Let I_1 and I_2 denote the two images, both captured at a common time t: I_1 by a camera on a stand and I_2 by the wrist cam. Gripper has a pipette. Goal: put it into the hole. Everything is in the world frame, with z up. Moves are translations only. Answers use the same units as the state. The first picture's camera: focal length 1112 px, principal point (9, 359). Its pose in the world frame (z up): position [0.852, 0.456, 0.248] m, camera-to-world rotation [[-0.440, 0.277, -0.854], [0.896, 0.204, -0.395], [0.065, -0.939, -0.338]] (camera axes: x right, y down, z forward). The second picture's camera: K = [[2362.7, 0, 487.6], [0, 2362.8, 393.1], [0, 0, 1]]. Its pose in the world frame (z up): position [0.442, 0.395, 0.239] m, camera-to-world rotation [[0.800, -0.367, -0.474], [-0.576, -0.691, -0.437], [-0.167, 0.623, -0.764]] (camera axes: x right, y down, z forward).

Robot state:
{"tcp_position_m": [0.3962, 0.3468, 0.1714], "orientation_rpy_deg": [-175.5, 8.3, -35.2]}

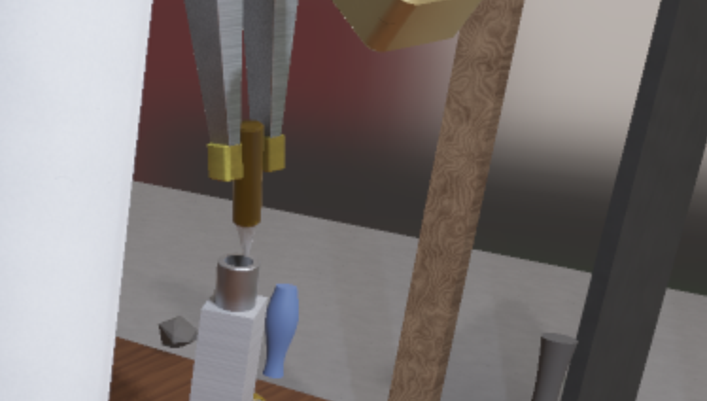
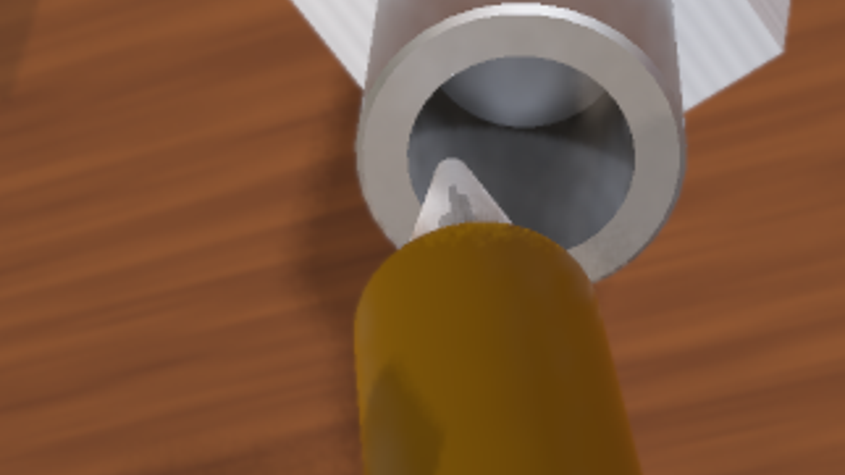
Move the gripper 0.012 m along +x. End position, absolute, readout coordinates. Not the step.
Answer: [0.4082, 0.3468, 0.1714]
